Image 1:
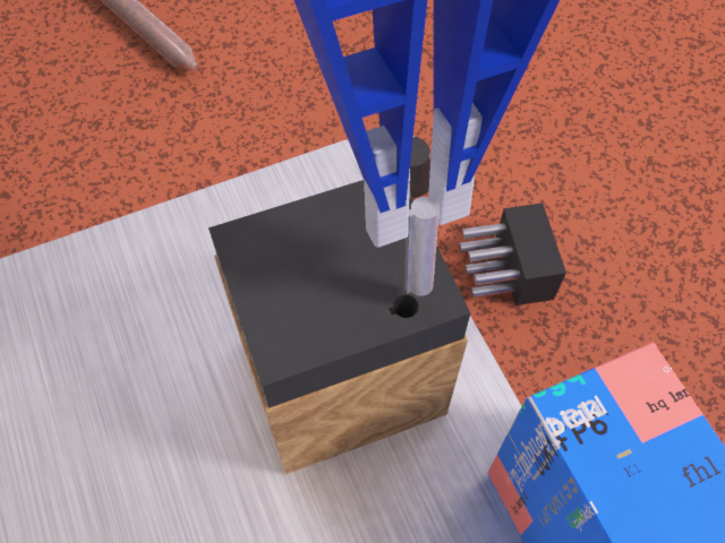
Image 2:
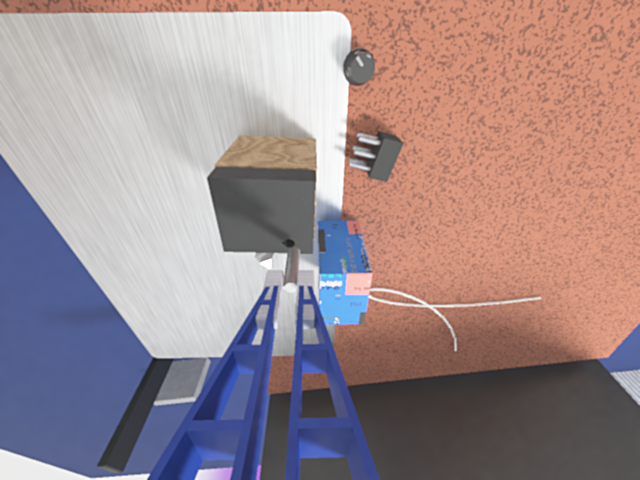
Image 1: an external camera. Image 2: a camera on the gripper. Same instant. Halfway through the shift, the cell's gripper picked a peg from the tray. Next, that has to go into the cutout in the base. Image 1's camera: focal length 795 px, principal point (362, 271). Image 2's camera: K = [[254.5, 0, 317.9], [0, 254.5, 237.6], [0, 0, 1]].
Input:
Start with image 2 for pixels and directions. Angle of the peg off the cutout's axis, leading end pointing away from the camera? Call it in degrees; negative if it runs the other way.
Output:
5
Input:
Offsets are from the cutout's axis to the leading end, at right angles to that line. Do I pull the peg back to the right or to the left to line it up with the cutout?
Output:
left
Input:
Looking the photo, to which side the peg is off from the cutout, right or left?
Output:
Right
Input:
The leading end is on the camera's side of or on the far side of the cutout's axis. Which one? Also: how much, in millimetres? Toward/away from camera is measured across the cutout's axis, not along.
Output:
1.0 mm to the camera's side
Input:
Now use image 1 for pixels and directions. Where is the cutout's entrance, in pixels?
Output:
(405, 306)
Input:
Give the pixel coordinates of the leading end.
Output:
(420, 285)
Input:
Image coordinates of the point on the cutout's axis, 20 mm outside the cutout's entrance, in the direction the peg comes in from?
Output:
(408, 275)
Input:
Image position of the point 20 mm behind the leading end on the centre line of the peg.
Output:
(422, 247)
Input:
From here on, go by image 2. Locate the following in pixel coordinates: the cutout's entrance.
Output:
(289, 243)
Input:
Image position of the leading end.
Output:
(294, 251)
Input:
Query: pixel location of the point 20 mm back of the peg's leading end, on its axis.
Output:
(293, 268)
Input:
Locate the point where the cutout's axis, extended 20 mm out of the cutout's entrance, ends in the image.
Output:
(287, 261)
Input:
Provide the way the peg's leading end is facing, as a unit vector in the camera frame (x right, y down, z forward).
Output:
[-0.02, -0.52, 0.85]
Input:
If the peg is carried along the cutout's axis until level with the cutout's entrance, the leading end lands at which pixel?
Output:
(295, 243)
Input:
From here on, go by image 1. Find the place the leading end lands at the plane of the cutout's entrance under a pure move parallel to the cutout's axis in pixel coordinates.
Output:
(418, 300)
